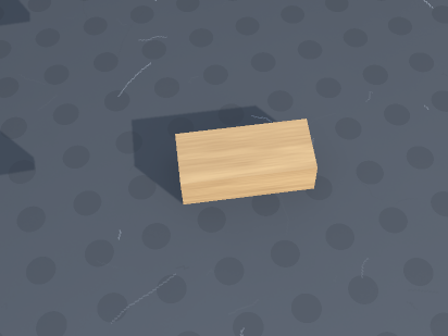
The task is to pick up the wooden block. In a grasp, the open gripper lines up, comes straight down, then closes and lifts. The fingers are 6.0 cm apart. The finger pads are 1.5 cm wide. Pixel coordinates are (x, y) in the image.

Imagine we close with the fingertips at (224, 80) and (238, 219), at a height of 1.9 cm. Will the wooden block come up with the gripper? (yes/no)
no
